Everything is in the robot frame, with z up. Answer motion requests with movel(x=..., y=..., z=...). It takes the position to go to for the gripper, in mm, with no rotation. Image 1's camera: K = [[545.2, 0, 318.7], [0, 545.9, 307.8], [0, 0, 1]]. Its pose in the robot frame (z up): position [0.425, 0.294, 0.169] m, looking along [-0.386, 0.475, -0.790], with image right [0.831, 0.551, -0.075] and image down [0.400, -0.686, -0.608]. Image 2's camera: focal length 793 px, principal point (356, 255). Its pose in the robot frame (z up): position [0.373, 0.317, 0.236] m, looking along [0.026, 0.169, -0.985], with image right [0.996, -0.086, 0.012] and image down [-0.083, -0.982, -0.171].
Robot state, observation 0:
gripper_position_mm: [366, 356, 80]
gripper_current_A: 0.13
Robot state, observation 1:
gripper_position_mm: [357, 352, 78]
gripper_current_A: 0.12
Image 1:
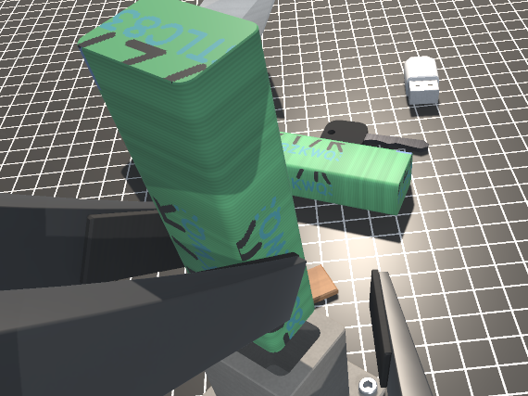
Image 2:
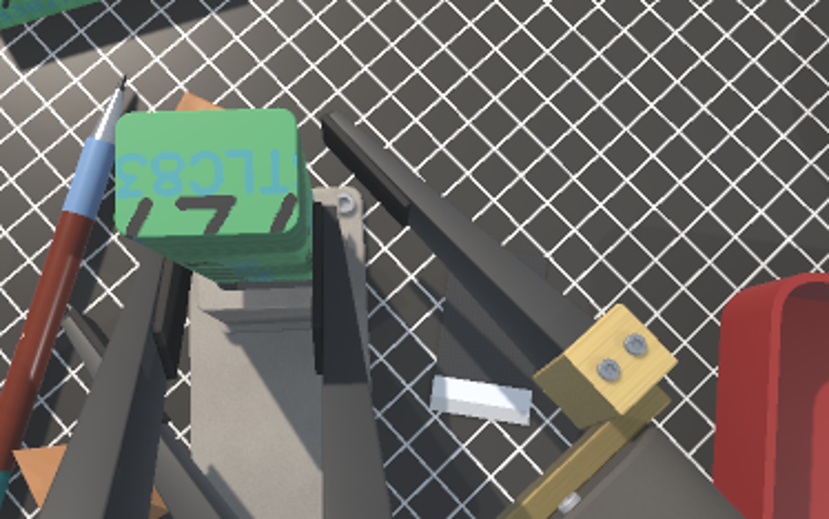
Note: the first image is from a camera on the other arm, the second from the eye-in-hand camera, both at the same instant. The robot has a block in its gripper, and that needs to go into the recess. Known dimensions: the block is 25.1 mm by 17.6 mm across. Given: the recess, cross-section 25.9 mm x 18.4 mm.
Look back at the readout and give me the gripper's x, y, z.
[357, 352, 78]

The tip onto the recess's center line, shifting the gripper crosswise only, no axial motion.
movel(x=357, y=352, z=78)
